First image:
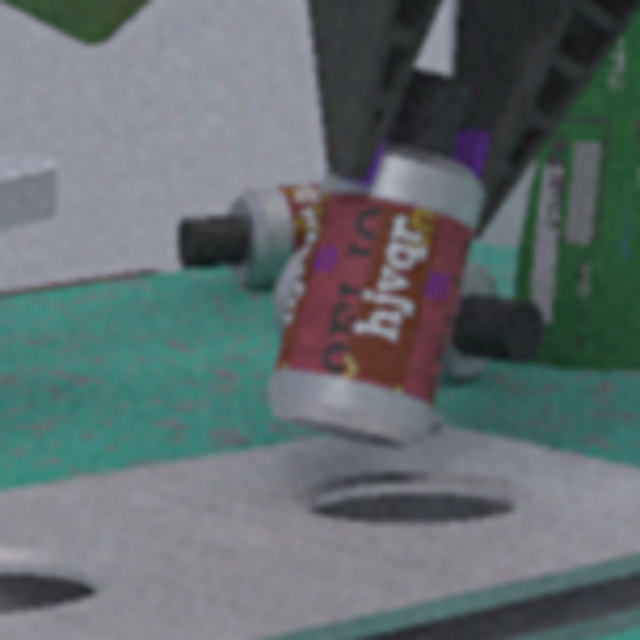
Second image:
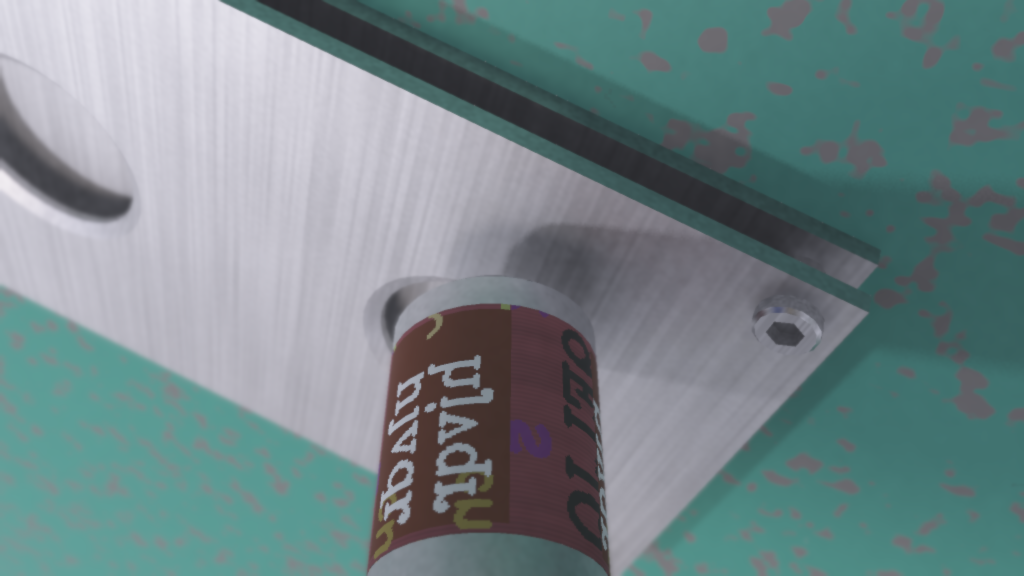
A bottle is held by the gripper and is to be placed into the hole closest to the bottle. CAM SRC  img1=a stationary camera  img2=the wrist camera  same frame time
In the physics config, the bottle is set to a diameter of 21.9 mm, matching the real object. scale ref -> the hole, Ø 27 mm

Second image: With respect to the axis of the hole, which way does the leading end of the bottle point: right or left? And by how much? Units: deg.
Left, 20°
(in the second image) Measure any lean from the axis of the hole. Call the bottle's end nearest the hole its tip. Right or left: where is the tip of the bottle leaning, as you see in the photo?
left
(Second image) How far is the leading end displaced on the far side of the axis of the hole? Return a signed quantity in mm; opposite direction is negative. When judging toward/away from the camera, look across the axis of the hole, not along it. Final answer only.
-17
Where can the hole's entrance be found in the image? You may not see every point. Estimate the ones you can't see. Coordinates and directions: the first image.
[413, 497]
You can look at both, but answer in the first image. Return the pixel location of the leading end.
[342, 432]
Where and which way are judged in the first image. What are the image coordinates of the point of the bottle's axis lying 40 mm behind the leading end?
[414, 144]
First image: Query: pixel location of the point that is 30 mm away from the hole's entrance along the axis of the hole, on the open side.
[417, 263]
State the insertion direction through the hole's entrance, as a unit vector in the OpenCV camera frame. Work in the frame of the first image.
[-0.01, 1.00, -0.01]
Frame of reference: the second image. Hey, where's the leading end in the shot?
[494, 329]
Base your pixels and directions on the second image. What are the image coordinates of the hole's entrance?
[471, 364]
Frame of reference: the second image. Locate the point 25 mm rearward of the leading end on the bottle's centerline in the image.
[489, 538]
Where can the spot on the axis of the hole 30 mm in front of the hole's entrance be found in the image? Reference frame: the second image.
[360, 568]
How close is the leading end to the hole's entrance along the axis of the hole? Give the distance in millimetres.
6 mm
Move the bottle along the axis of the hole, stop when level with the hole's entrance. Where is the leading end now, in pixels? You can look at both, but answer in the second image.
[513, 294]
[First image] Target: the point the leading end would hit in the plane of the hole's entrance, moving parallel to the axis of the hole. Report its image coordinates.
[341, 474]
